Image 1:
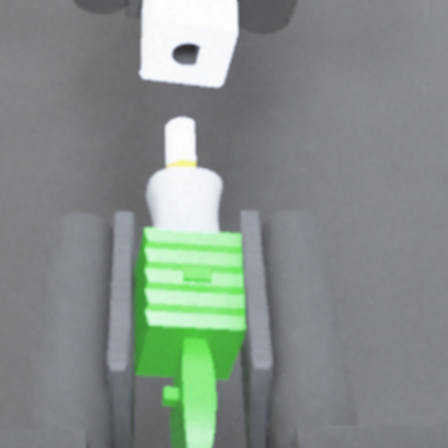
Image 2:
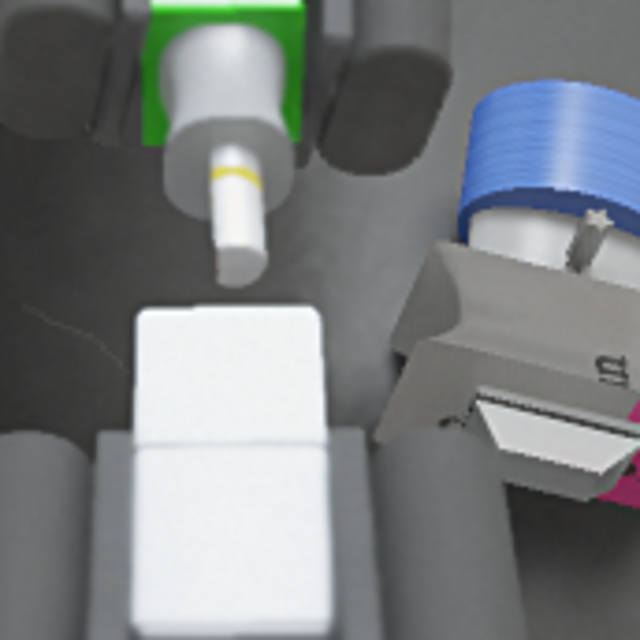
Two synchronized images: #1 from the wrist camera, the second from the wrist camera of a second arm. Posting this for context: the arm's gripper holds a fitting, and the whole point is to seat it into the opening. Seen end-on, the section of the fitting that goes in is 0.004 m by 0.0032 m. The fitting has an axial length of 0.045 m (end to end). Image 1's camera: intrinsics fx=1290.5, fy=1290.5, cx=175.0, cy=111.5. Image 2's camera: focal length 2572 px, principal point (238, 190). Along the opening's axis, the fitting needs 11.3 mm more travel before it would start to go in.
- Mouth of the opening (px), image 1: (188, 54)
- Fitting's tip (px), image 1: (181, 128)
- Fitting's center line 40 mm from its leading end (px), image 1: (192, 425)
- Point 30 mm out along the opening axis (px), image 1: (188, 245)
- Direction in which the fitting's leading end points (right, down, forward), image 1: [-0.03, -0.77, 0.64]
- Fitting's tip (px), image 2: (235, 264)
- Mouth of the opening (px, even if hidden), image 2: (228, 373)
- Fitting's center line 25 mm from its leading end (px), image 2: (219, 31)
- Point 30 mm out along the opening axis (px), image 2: (223, 65)
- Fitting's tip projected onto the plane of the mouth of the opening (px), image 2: (237, 390)
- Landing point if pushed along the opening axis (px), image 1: (181, 61)

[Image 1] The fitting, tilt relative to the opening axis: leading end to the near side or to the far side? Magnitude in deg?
Near side, 1 deg

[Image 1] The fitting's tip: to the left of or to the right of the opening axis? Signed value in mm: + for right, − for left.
-0.8

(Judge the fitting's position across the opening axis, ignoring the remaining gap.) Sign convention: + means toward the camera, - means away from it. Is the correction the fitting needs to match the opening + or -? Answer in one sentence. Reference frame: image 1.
The correction is +.

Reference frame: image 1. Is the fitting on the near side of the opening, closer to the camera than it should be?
No

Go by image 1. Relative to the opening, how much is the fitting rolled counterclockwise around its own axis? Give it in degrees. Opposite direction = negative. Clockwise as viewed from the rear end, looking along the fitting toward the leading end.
1

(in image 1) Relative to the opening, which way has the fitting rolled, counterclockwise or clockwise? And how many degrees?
Counterclockwise, 1 deg

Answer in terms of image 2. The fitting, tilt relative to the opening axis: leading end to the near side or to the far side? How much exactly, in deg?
Near side, 1 deg
